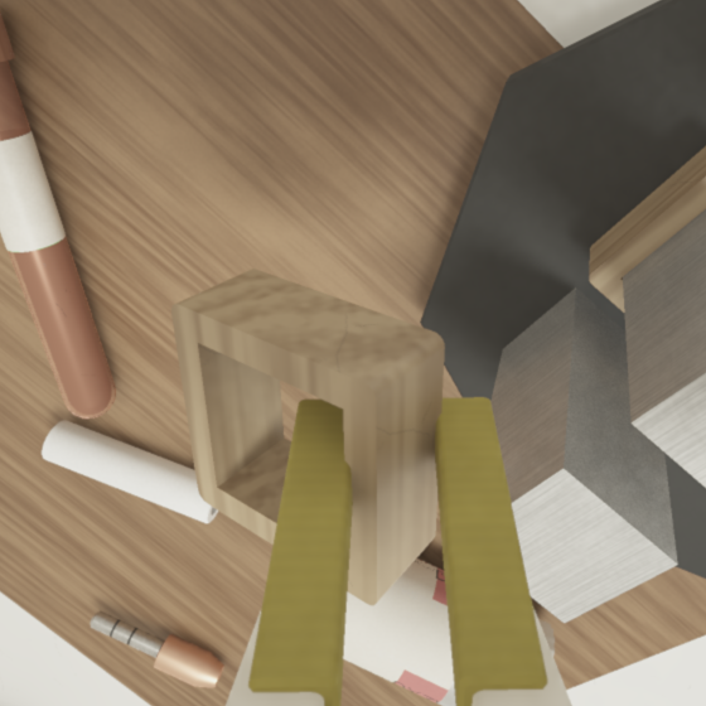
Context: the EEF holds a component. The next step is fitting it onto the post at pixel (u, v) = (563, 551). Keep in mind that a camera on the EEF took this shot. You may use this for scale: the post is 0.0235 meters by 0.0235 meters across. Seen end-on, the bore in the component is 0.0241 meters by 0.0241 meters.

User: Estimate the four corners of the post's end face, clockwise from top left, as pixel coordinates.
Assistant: [459, 538], [563, 468], [677, 564], [564, 623]

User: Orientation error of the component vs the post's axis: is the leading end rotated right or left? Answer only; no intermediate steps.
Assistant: right

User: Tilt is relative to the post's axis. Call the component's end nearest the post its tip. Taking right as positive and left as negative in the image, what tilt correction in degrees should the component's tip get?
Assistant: -21°

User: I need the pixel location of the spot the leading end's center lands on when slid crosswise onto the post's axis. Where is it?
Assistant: [561, 584]

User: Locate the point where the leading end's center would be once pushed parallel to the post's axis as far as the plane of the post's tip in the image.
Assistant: [355, 376]

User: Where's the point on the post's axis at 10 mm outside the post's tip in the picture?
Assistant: [560, 604]

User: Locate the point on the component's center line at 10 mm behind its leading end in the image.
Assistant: [292, 437]

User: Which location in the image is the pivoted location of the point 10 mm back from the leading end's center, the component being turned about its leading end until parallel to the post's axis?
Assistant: [316, 447]

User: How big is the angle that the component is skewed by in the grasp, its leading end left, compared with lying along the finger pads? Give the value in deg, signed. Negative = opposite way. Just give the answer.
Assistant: -36

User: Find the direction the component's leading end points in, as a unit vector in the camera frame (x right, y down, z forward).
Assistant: [0.58, -0.35, 0.73]

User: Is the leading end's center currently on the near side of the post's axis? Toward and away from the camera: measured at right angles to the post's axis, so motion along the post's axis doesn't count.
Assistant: yes

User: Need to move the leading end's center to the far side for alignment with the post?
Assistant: yes

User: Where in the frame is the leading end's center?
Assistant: [341, 401]

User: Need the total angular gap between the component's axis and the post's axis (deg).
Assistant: 21
